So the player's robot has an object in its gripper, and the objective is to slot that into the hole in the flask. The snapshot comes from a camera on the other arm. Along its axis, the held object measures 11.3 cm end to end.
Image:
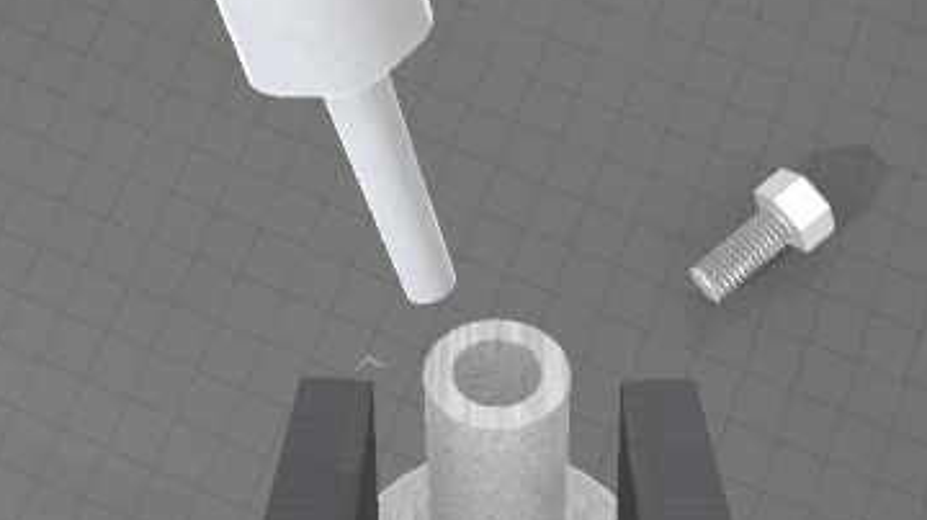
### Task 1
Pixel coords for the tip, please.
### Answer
(431, 286)
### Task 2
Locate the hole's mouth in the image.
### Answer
(496, 372)
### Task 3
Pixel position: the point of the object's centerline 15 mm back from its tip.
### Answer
(373, 131)
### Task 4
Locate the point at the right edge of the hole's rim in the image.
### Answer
(542, 371)
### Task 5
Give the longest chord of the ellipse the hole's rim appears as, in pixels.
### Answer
91
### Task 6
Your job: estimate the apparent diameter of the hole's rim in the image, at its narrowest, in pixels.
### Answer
68
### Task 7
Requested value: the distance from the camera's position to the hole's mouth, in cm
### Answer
13.4 cm
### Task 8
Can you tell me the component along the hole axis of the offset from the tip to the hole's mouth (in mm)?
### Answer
13.7
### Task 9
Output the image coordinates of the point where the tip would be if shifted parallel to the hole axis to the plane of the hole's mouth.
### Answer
(435, 406)
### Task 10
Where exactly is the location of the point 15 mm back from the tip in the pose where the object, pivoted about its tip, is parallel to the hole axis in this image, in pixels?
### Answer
(426, 137)
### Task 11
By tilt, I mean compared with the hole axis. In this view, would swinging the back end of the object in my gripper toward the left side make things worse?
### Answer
Yes
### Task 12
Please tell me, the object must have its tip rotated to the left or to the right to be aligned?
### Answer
To the left.
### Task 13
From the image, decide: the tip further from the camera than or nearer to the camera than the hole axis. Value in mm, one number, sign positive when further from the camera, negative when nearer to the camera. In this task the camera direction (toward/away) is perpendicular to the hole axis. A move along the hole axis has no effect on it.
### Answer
-3.8
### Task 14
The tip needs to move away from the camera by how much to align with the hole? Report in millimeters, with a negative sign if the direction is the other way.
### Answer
3.8
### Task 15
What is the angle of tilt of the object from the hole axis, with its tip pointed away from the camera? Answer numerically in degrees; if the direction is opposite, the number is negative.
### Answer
-7
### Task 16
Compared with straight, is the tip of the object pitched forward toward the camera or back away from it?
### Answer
The tip is pitched forward toward the camera.
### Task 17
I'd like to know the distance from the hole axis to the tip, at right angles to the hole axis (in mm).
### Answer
6.6
